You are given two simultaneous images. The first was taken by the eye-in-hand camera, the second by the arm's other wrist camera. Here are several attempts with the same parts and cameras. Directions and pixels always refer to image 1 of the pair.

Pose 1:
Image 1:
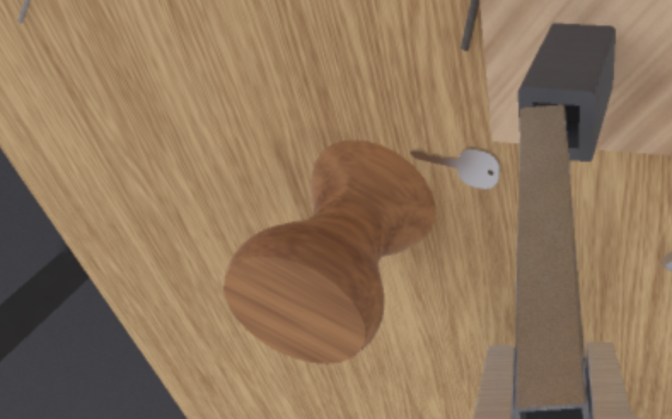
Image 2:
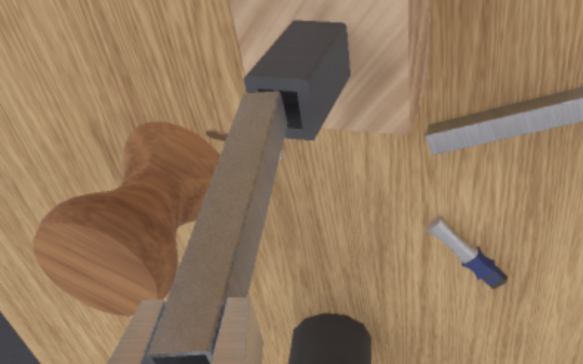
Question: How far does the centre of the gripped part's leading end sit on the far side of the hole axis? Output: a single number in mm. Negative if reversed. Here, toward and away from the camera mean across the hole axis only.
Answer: -2.8

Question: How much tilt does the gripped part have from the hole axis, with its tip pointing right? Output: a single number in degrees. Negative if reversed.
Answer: -11

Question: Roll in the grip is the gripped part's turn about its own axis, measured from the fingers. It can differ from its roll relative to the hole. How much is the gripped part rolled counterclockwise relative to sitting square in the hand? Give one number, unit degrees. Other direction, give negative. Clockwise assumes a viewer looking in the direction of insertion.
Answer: 3

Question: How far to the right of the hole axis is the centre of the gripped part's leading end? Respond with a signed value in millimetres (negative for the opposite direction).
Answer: -3.8

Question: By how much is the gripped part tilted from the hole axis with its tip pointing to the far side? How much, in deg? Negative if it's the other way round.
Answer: 4

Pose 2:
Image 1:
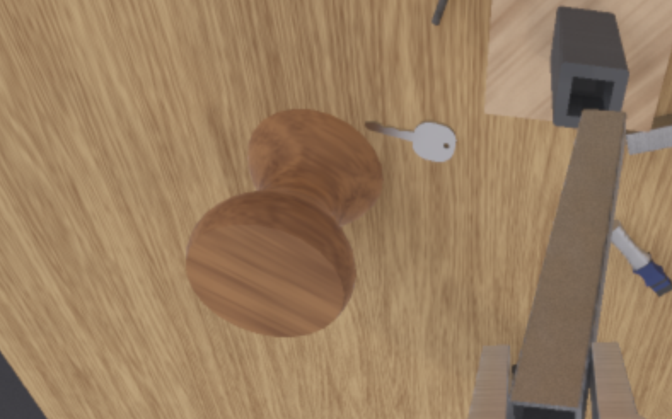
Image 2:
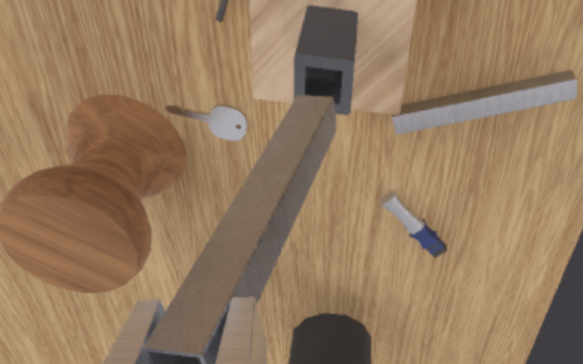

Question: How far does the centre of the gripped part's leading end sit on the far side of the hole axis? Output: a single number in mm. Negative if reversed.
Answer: -9.1

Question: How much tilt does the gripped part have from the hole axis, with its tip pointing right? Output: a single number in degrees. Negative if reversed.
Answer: 10

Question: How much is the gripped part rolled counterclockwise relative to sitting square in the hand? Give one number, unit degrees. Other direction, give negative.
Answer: 0

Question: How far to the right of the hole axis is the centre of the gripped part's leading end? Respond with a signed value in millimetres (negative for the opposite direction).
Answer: 3.2

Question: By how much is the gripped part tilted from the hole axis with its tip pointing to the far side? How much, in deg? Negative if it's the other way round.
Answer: 3

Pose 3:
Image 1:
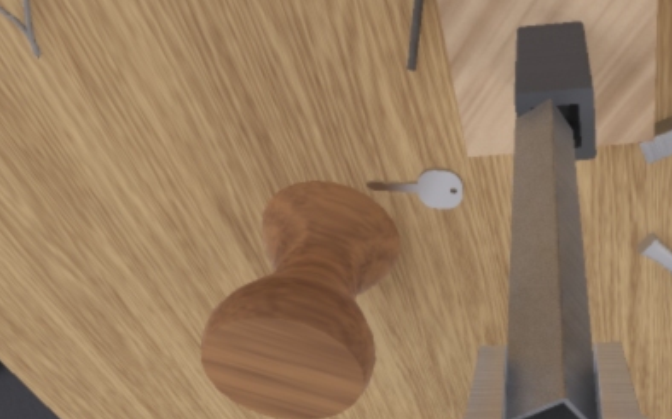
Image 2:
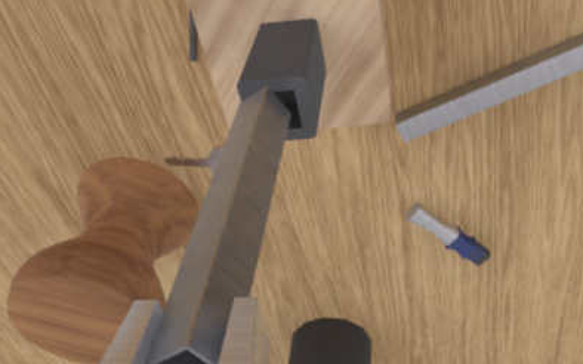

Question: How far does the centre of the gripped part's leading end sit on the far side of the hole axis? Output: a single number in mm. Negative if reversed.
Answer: -2.1

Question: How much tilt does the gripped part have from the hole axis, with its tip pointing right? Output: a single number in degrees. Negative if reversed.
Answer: 0

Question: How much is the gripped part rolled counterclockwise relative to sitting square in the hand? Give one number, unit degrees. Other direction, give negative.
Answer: 31

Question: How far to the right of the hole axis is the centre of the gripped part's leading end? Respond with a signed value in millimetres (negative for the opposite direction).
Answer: -4.3

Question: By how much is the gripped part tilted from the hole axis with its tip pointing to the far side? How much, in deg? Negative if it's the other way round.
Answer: 0
